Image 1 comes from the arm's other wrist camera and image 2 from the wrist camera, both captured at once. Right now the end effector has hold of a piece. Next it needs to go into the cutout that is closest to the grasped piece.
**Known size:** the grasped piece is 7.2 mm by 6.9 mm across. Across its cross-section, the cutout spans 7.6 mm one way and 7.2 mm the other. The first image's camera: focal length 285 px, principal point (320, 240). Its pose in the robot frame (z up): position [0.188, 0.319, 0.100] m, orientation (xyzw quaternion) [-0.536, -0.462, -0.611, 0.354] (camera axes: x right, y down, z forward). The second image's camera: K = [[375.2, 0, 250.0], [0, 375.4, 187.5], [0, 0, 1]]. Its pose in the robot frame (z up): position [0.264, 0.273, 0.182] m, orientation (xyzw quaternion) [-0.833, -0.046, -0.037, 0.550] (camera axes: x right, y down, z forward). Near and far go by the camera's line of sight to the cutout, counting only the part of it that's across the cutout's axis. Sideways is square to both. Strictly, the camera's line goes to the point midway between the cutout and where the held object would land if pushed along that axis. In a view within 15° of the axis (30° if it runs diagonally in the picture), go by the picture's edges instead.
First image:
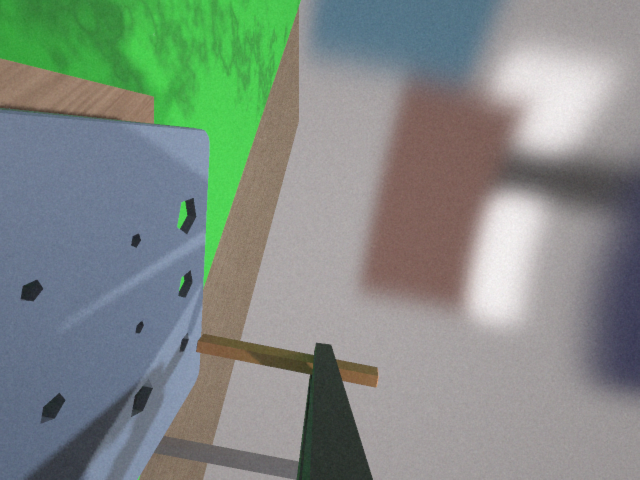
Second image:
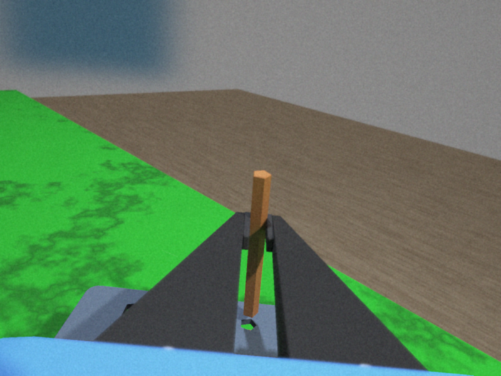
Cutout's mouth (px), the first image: (184, 343)
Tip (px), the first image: (200, 343)
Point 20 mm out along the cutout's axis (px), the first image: (234, 352)
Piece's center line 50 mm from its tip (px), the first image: (323, 367)
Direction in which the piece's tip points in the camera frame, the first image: [-0.98, -0.16, 0.07]
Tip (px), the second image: (249, 312)
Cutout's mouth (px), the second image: (248, 324)
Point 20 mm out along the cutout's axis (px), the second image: (253, 289)
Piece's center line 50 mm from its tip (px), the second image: (257, 220)
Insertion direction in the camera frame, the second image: [-0.11, 0.91, 0.39]
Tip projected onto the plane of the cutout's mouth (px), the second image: (248, 321)
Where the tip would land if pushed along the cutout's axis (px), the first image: (186, 340)
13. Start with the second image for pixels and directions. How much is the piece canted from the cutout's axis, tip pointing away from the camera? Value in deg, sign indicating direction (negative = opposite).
4
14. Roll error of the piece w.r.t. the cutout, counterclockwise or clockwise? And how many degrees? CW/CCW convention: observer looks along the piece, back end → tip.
Counterclockwise, 1°
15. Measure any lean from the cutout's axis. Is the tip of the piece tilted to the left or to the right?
The tip is tilted to the right.
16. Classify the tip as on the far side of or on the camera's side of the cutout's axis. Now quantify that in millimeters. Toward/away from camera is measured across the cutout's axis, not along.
Far side, 1.6 mm
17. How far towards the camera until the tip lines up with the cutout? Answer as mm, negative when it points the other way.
1.6
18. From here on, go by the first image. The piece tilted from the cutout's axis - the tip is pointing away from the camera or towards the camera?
Away
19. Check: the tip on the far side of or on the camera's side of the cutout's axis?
Far side
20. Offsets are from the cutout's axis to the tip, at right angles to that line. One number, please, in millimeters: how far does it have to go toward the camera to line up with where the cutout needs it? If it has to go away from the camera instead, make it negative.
+1.2 mm
